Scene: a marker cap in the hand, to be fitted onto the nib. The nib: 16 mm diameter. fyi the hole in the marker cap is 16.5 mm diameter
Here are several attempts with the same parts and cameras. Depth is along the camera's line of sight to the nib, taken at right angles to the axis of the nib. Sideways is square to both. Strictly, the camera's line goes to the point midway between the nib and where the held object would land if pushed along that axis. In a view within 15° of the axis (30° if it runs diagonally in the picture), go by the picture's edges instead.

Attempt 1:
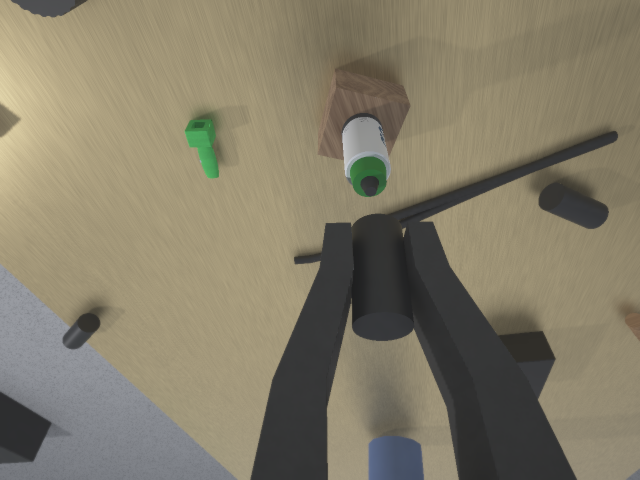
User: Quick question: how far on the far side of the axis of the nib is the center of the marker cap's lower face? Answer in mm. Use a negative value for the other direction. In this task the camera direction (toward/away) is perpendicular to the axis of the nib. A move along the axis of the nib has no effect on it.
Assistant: -3

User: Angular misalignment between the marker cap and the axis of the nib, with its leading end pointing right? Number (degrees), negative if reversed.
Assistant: 3

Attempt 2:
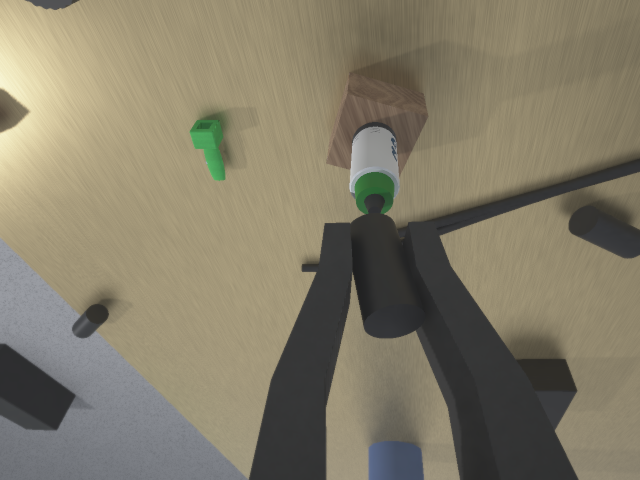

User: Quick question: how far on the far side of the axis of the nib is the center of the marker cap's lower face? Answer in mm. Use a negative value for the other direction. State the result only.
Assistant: 1

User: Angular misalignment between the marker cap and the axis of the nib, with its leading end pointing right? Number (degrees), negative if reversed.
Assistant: -11

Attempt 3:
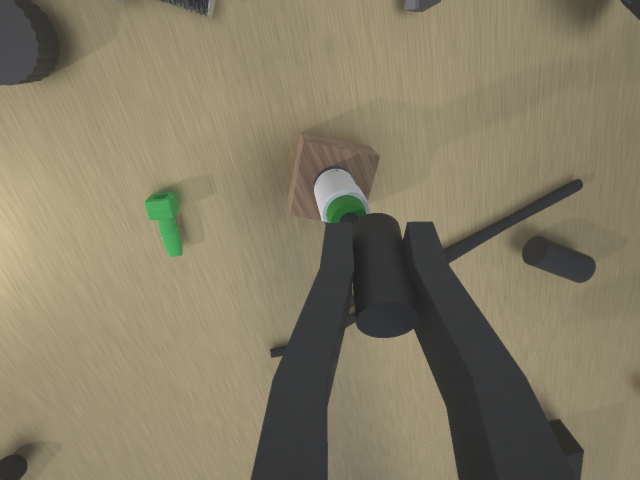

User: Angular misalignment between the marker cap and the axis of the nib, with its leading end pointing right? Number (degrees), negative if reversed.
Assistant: 13

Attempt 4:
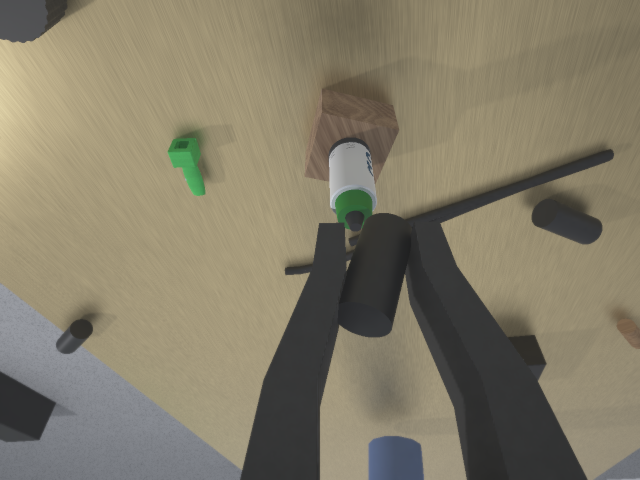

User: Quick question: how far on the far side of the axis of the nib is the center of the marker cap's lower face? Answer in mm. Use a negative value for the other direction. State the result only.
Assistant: -9

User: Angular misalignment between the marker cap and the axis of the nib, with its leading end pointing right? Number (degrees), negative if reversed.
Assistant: 18

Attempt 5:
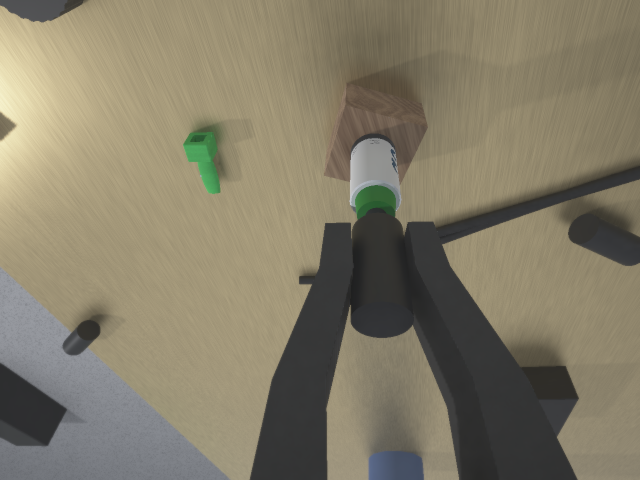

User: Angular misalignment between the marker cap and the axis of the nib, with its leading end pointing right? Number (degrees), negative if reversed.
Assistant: 0
